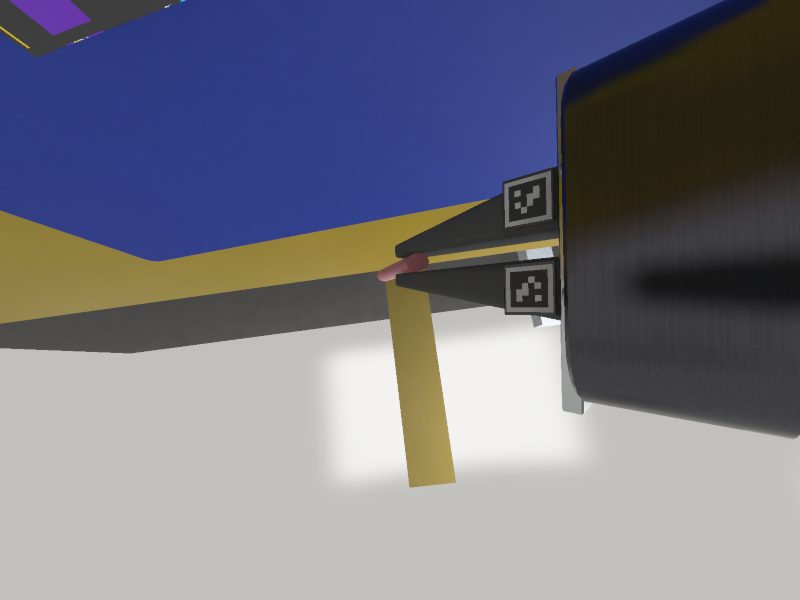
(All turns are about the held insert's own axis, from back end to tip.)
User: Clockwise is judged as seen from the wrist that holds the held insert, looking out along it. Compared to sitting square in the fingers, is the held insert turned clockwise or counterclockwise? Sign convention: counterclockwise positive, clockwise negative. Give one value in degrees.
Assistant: 10
